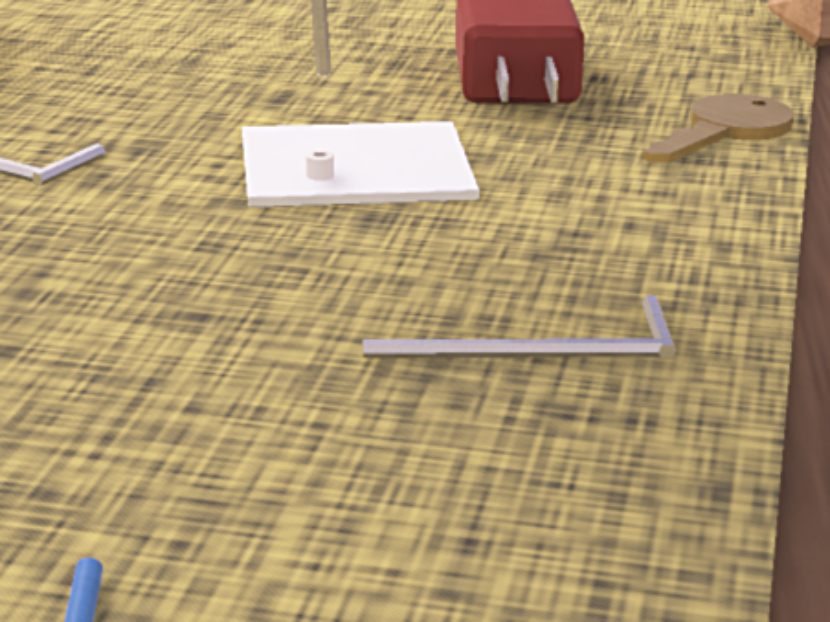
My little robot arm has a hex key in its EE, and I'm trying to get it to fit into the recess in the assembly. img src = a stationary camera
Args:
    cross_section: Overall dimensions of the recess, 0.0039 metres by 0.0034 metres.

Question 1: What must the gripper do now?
Tilt the hex key's top 3 degrees to the right and 2 degrees away from the viewer, pivoting on its bottom. Move the hex key 1.3 mm to the left and 2.7 mm away from the viewer. Then slide it straight in.
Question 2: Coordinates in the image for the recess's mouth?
(319, 154)
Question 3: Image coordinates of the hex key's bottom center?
(323, 74)
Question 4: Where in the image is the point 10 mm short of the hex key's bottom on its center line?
(320, 31)
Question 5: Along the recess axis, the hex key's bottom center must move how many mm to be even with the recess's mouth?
20.2 mm
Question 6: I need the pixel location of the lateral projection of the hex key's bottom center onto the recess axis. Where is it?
(317, 70)
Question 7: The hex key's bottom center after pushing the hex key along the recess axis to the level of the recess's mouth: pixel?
(325, 158)
